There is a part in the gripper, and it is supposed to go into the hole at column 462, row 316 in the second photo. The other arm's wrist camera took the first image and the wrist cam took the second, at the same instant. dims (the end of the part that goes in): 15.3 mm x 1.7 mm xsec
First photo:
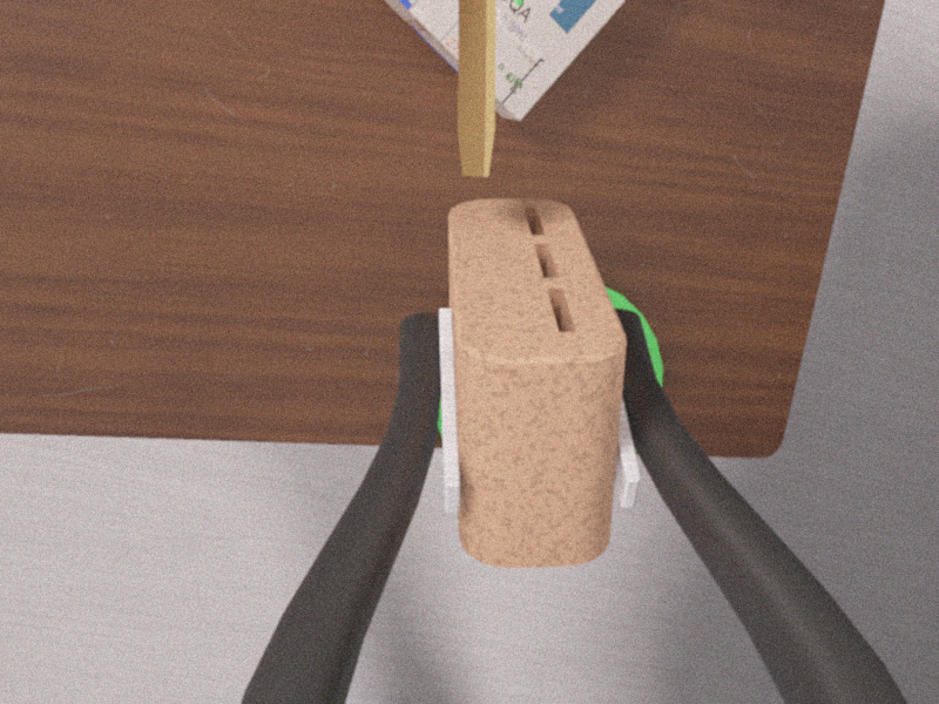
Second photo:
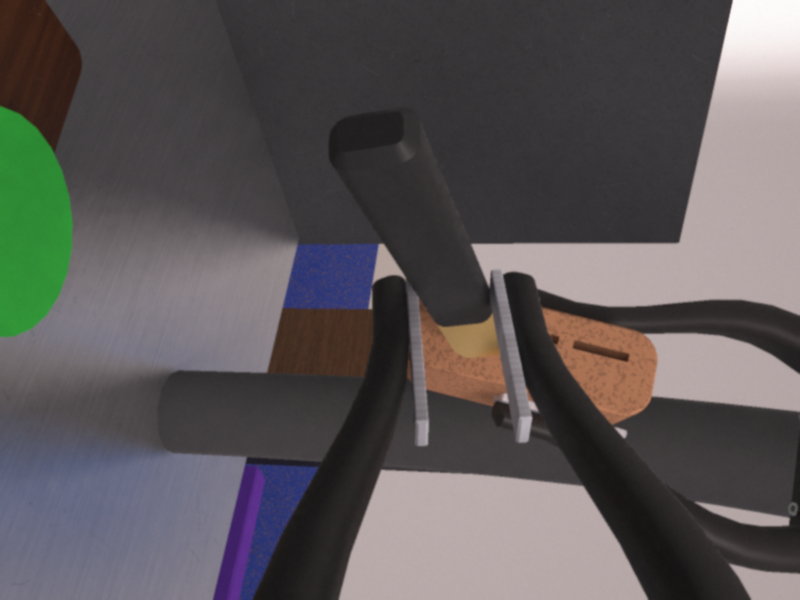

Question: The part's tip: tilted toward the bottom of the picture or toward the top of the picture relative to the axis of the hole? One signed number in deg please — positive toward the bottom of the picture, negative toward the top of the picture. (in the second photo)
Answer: +5.2
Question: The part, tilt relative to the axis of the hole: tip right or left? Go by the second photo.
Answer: right
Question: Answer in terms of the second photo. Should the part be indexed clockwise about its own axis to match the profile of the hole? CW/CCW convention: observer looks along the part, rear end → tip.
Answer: yes
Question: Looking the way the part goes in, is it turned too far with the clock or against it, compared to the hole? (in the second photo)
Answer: Against it
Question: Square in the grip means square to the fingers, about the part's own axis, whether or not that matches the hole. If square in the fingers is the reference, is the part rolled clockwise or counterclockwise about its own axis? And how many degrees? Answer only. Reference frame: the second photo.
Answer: 0.8° clockwise
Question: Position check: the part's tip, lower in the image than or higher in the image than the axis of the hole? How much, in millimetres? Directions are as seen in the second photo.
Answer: 13.7 mm lower
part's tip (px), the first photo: [475, 176]
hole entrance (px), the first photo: [533, 220]
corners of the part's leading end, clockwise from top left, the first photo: [462, 175], [467, 175], [488, 176], [483, 176]
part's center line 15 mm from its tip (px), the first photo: [475, 90]
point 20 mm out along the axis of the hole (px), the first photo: [536, 118]
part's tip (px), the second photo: [487, 354]
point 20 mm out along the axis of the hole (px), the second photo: [469, 297]
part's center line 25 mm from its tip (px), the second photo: [472, 325]
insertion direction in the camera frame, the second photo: [-0.02, 0.27, 0.96]
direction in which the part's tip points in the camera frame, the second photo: [0.25, 0.35, 0.90]
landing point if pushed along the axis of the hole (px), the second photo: [482, 363]
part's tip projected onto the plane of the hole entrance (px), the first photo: [475, 237]
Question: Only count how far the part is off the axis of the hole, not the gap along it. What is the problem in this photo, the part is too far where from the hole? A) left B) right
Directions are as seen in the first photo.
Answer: A
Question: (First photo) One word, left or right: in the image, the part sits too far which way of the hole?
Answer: left
